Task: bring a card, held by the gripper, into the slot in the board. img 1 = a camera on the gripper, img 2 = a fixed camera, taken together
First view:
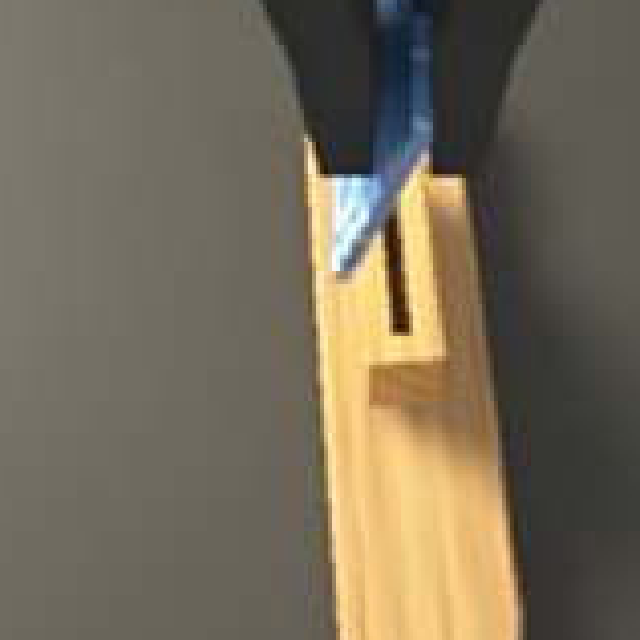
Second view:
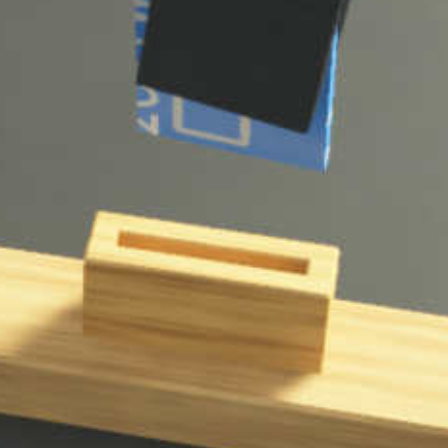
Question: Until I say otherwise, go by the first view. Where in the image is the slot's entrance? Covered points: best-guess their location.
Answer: x=394, y=241
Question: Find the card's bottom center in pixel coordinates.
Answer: x=342, y=187
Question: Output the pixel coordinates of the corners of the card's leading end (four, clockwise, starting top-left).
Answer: x=336, y=98, x=353, y=101, x=349, y=283, x=331, y=281
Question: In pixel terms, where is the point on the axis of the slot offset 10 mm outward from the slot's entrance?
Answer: x=394, y=203
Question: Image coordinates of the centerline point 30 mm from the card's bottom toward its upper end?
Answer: x=415, y=43
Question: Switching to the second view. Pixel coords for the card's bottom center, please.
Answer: x=232, y=145
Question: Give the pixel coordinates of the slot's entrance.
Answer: x=211, y=252
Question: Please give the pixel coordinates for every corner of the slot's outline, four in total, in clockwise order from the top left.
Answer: x=118, y=230, x=308, y=260, x=306, y=274, x=114, y=244
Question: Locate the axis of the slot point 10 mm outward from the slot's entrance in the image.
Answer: x=215, y=193
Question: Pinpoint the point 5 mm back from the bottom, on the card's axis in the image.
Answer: x=233, y=122
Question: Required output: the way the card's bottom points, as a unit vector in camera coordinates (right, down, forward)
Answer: [0.10, 0.58, 0.81]
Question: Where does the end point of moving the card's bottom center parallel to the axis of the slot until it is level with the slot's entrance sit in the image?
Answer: x=226, y=222
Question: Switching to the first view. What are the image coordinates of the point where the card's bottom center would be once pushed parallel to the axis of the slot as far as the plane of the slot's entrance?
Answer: x=345, y=238
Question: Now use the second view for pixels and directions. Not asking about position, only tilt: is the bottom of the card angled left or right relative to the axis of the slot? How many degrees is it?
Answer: right, 2°
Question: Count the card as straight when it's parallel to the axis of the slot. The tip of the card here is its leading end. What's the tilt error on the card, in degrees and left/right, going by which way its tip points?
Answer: 2° right
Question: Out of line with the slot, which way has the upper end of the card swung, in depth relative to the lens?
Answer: Toward the lens
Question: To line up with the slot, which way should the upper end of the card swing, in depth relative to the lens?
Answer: Away from the lens
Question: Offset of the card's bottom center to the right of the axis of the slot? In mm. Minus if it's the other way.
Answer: 2
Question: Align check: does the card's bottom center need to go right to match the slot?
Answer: no
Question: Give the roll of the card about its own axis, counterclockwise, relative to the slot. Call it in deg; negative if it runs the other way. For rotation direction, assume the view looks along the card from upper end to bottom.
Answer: -5
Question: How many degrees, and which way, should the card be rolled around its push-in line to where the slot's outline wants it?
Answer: 5° counterclockwise.
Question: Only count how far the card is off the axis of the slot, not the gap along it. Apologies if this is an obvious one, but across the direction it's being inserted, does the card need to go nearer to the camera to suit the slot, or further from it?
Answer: nearer
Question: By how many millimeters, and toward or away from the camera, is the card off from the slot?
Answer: 6 mm away from the camera.
